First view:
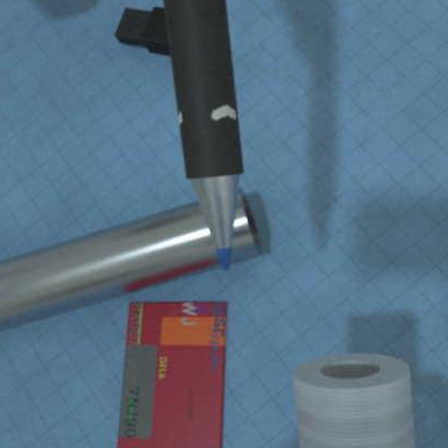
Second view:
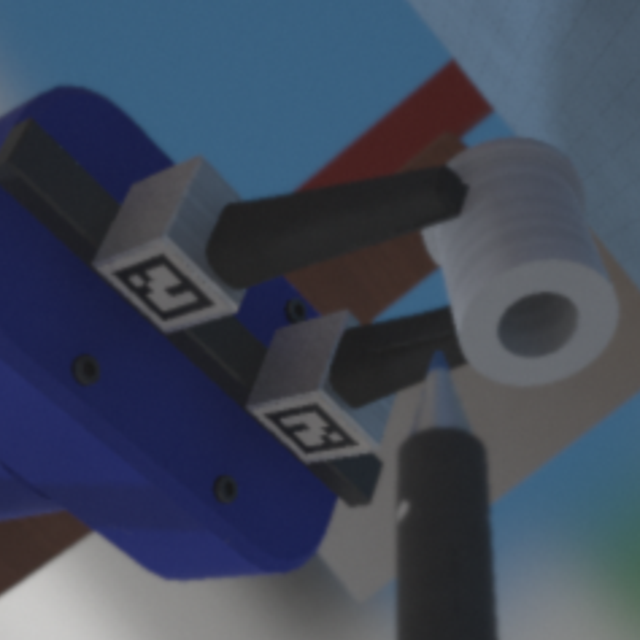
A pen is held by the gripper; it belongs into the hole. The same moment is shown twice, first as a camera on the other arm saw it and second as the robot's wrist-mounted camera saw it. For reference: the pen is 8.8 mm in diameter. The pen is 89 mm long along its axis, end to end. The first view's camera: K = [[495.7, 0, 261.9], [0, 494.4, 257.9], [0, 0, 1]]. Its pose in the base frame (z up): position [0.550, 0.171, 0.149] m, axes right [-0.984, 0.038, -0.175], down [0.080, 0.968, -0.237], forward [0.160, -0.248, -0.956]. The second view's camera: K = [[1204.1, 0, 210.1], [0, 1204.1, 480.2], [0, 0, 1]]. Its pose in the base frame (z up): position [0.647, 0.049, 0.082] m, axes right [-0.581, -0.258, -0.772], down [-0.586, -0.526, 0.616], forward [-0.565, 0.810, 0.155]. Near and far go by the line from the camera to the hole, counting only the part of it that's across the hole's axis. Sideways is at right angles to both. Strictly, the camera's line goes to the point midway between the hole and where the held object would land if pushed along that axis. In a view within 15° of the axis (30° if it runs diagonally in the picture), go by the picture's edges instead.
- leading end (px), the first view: [226, 269]
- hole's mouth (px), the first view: [350, 368]
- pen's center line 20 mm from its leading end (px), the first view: [211, 140]
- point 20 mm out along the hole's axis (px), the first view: [340, 251]
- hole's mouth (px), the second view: [538, 325]
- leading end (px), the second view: [438, 353]
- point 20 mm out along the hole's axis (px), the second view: [572, 434]
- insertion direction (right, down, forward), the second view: [0.00, -0.70, 0.72]
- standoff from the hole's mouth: 19.1 mm
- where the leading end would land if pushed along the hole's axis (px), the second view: [417, 253]
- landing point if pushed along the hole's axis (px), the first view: [237, 387]
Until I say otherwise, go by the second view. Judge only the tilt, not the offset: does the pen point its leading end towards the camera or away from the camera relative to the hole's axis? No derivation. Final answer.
towards
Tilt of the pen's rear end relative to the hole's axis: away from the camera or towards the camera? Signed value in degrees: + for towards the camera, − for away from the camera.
-3
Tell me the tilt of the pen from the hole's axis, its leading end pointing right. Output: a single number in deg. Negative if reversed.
7
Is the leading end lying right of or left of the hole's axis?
left
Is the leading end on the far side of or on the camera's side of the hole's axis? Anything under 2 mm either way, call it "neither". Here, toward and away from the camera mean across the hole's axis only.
camera's side
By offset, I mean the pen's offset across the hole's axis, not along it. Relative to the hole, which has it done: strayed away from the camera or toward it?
toward
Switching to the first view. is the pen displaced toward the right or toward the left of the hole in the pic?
toward the left
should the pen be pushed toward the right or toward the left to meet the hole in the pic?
toward the right
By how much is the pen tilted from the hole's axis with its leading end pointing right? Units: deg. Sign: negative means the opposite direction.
0
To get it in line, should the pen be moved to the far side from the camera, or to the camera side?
To the far side from the camera, 4.9 mm.
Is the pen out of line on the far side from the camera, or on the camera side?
On the camera side, 4.9 mm.
